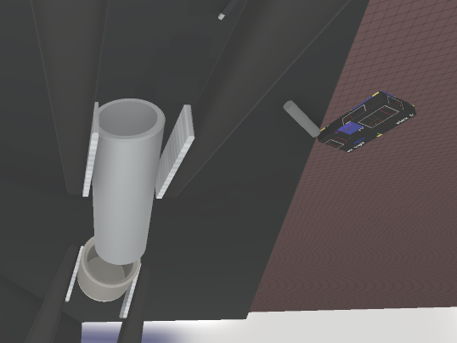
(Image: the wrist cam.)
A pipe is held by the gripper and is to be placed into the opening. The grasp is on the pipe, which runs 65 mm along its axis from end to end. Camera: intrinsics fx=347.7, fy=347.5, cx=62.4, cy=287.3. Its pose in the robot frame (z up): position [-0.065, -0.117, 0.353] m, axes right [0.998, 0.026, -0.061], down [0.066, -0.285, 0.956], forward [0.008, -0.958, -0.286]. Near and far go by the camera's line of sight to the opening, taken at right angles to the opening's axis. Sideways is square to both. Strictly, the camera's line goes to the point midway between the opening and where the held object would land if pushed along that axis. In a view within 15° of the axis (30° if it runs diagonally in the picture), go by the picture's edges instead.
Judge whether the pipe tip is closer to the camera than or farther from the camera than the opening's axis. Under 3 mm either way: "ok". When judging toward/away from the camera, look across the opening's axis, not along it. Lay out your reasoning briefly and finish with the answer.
Tip at (120, 244), opening at (110, 258)
Gap along the axis ≈ 18.2 mm
Pushed straight in, it lands at (113, 258)
Its miss has a component of 1.2 px farther from the camera
Scale that way ≈ 1.73 px/mm
Offset = 1.2 / 1.73 = 0.7 mm
=> ok
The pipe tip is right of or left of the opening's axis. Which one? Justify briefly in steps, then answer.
Tip at (120, 244), opening at (110, 258)
Gap along the axis ≈ 18.2 mm
Pushed straight in, it lands at (113, 258)
Its miss has a component of 2.7 px right
Scale that way ≈ 1.89 px/mm
Offset = 2.7 / 1.89 = 1.4 mm
=> Right
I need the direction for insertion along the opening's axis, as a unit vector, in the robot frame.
[0.00, -1.00, 0.02]
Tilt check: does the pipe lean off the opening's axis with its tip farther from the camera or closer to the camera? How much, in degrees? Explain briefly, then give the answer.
Tip at (120, 244)
50 mm back along its center line: (125, 155)
If it were straight, that would be at (146, 183)
The difference has a component of 22.5 px farther from the camera
At about 2.39 px/mm, that's 22.5 / 2.39 = 9.4 mm
Its back end leans asin(9.4 / 50) = 11° that way, so its tip points closer to the camera
=> Closer, 11°
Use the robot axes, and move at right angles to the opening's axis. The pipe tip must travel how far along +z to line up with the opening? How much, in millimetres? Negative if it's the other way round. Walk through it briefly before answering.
Move right ≈ -1.4 mm, along [0.94, 0.01, 0.35]
Move farther from the camera ≈ -0.7 mm, along [0.35, -0.02, -0.94]
z: -1.4 × 0.35 + -0.7 × -0.94 = 0.2 mm
=> 0.2
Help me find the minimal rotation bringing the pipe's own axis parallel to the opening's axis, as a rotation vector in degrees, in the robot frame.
[15, 0, -8]
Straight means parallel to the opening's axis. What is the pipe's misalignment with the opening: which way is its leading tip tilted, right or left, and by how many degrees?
Right, 13 degrees
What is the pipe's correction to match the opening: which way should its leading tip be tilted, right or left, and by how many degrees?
Left, 13 degrees
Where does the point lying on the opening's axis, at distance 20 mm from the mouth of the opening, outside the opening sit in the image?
(117, 242)
